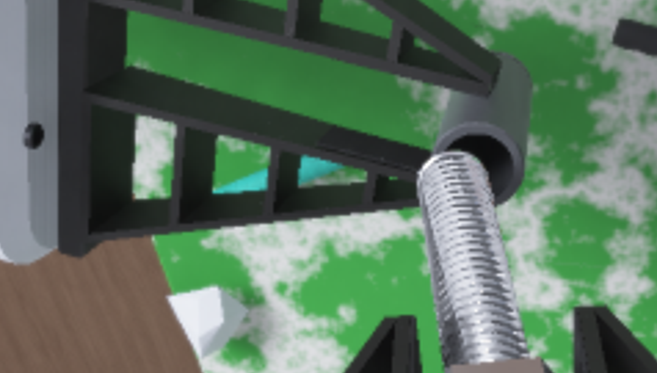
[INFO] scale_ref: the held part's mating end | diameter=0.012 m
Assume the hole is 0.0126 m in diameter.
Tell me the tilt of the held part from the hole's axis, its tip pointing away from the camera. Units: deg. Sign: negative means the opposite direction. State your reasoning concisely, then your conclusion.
Tip at (452, 179)
30 mm back along its center line: (473, 294)
If it were straight, that would be at (430, 266)
The difference has a component of 21.5 px away from the camera
At about 6.03 px/mm, that's 21.5 / 6.03 = 3.6 mm
Its tail end leans asin(3.6 / 30) = 7° that way, so its tip points toward the camera
Final answer: -7

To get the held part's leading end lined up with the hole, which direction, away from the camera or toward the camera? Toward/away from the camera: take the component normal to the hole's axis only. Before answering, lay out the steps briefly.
Tip at (452, 179), hole at (477, 168)
Gap along the axis ≈ 3.8 mm
Pushed straight in, it lands at (454, 169)
Its miss has a component of 6.6 px away from the camera
Scale that way ≈ 5.38 px/mm
Offset = 6.6 / 5.38 = 1.2 mm
Final answer: toward

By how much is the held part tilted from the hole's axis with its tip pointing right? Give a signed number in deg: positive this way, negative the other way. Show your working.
Tip at (452, 179)
30 mm back along its center line: (473, 294)
If it were straight, that would be at (430, 266)
The difference has a component of 48.9 px right
At about 7.01 px/mm, that's 48.9 / 7.01 = 7.0 mm
Its tail end leans asin(7.0 / 30) = 13° that way, so its tip points left
Final answer: -13

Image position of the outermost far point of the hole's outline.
(469, 200)

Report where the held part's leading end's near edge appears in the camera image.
(459, 149)

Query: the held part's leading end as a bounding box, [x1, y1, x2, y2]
[418, 149, 485, 207]

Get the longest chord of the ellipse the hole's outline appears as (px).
74 px

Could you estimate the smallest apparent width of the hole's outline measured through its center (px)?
68 px

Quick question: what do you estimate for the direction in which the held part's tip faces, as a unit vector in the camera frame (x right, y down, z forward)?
[-0.07, -0.63, 0.77]
